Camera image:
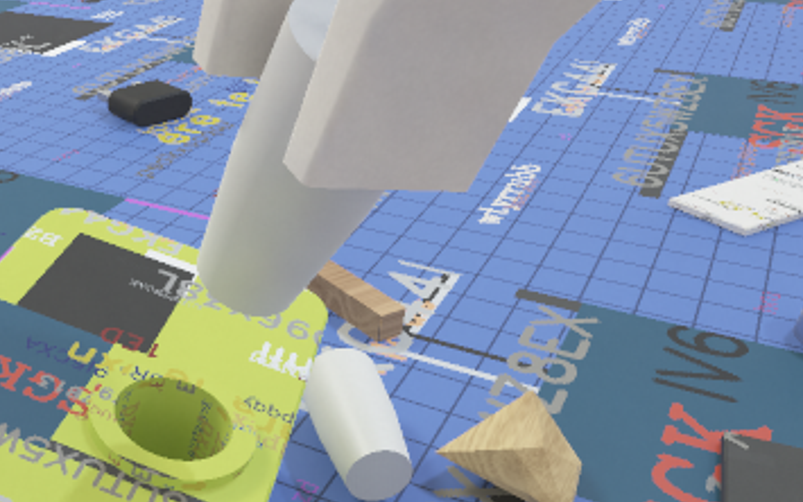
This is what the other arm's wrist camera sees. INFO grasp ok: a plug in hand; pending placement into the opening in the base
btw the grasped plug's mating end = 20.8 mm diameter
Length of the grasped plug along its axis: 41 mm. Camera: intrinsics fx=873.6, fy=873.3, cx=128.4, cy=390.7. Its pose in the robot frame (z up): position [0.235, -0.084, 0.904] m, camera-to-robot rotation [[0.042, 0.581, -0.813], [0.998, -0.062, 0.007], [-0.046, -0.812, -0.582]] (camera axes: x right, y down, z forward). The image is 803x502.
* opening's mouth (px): [173, 417]
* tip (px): [246, 275]
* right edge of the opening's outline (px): [232, 435]
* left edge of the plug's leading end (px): [198, 255]
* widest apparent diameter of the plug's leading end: 106 px
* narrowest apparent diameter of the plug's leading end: 71 px
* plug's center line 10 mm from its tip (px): [271, 230]
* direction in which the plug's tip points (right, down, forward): [-0.26, 0.56, 0.79]
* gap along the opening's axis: 29.9 mm
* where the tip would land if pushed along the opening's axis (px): [200, 415]
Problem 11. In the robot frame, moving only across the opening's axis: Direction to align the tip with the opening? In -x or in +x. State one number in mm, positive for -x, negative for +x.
-1.3
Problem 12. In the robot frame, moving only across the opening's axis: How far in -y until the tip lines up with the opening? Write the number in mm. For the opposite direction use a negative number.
4.8
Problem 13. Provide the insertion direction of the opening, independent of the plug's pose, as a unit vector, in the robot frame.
[-0.09, -0.23, -0.97]
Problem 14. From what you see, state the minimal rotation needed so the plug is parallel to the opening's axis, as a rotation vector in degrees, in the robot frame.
[4, -13, 3]
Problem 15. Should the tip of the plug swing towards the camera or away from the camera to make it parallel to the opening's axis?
towards
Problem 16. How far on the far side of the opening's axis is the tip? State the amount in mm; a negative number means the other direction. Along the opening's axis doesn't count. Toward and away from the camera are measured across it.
2.6
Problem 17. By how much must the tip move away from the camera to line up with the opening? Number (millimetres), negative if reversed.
-2.6
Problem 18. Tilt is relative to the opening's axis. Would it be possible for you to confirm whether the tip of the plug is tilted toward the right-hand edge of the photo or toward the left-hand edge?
It is tilted toward the left-hand edge.
